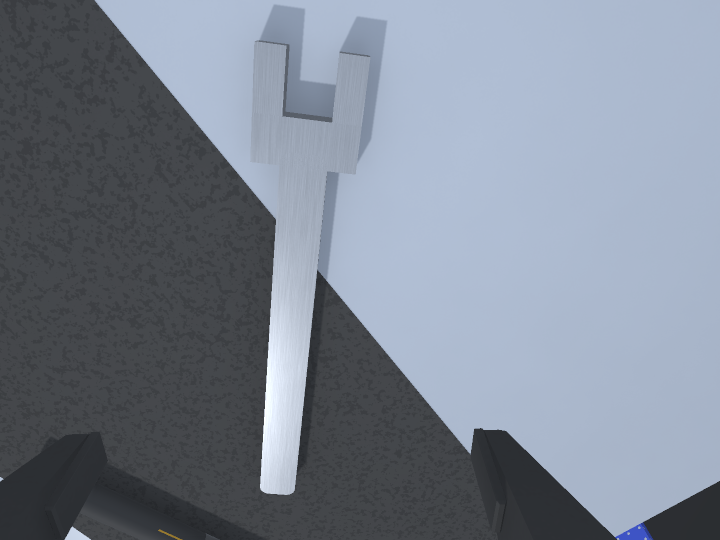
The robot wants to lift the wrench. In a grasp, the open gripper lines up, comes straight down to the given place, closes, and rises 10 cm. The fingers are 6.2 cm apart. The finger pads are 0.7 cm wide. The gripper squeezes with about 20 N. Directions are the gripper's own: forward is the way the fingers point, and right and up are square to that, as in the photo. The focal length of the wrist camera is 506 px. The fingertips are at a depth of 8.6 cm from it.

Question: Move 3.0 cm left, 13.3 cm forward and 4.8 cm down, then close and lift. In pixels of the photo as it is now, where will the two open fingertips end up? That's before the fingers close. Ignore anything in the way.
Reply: (189, 301) and (329, 301)

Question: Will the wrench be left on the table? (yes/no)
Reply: no
